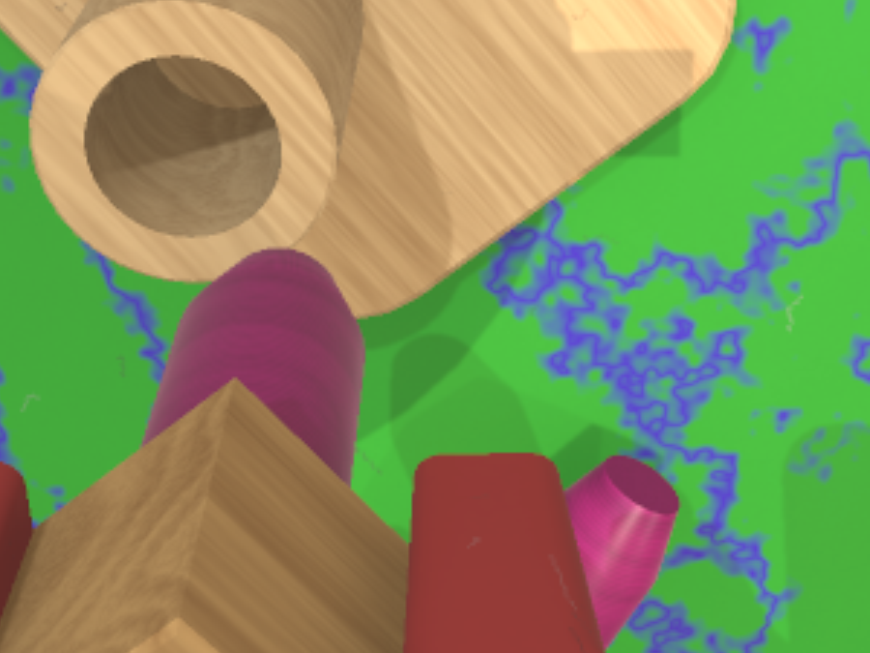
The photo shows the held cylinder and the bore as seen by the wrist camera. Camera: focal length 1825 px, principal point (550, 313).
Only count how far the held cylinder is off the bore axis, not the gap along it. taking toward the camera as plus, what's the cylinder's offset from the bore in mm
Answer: -8.3 mm
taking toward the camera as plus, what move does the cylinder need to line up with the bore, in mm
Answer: +8.3 mm
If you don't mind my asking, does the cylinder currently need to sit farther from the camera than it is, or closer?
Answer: closer
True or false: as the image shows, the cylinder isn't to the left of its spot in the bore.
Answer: True
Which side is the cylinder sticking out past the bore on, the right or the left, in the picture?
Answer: right
